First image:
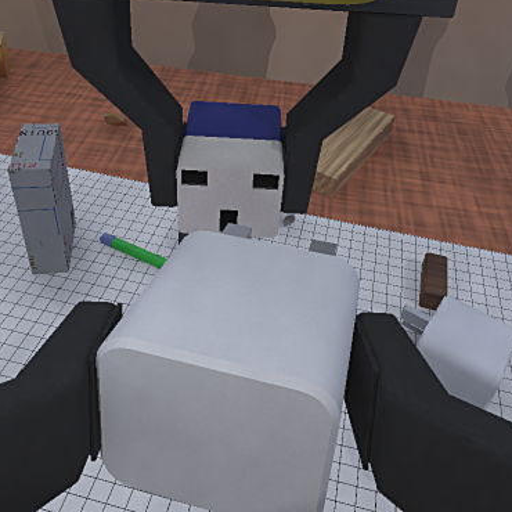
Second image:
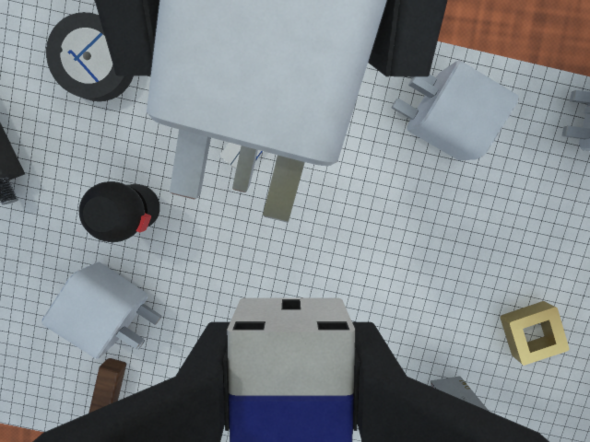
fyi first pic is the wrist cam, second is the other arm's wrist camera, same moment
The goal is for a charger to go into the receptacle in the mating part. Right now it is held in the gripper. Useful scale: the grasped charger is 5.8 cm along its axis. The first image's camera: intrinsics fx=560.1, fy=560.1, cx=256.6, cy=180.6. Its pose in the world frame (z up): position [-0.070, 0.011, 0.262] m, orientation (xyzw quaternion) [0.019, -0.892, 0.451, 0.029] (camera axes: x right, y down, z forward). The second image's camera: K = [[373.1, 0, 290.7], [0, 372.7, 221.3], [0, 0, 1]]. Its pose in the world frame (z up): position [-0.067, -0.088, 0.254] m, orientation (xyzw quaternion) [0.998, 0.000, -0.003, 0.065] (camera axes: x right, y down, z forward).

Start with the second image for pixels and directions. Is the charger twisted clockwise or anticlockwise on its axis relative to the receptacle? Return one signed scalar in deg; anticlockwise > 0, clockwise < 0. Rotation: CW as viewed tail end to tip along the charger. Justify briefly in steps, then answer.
Across its tip, its midline runs from (183, 182) to (289, 208)
Matched to the receptacle, that would run from (183, 181) to (289, 208)
So it's rolled about 1° anticlockwise
Answer: 1
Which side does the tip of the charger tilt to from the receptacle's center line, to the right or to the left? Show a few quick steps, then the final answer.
Tip at (236, 195)
30 mm back along its center line: (262, 76)
If it were straight, that would be at (235, 76)
The difference has a component of 28.9 px to the right
At about 4.13 px/mm, that's 28.9 / 4.13 = 7.0 mm
Its tail end leans asin(7.0 / 30) = 13° that way, so its tip points to the left
Answer: left
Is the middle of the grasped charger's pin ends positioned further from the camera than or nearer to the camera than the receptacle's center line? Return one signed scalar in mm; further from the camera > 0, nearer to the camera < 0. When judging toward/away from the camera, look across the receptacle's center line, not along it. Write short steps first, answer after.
The second image: tip at (236, 195), receptacle at (291, 312)
The first image: tip at (277, 270), receptacle at (229, 203)
Let g be the gap along the axis, d the offset away from the second image's camera, and s the offset to the right in the second image
s ≈ -14.6 mm
In the second image it looks 29.9 mm out along the axis: 0.94 g + 0.34 d + 0.02 s = 29.9
In the first image it looks 16.6 mm out along the axis: 0.64 g + 0.77 d + 0.07 s = 16.6
Solving: g = 34.1 mm, d = -5.4 mm
Answer: -5.4
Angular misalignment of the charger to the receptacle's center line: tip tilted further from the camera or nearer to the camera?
further
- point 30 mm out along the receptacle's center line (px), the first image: (224, 273)
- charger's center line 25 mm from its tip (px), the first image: (254, 328)
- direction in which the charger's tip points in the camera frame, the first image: [0.24, -0.37, 0.90]
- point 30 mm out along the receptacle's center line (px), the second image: (291, 209)
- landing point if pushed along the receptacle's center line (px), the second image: (239, 321)
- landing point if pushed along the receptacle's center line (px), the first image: (275, 190)
